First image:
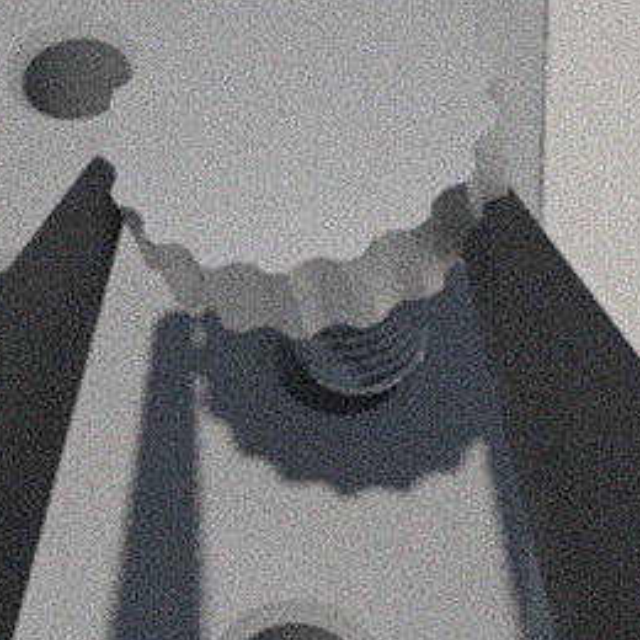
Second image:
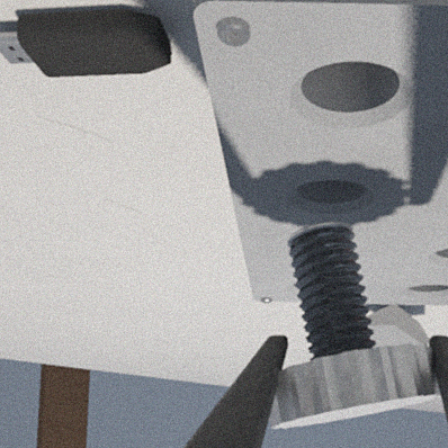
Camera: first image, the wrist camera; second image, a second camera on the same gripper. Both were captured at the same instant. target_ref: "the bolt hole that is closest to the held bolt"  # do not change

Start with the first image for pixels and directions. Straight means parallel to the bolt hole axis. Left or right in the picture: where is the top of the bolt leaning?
Left

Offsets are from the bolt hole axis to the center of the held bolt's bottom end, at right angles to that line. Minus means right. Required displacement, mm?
2.7 mm

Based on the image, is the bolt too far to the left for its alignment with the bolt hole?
No

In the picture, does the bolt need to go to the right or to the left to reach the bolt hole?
It needs to go to the left.

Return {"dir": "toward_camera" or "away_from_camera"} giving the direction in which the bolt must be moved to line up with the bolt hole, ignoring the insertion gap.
{"dir": "away_from_camera"}

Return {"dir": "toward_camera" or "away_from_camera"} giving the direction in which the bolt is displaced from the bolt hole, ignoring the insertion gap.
{"dir": "toward_camera"}

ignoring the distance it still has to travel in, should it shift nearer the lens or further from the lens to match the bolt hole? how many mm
further from the lens, 4.8 mm
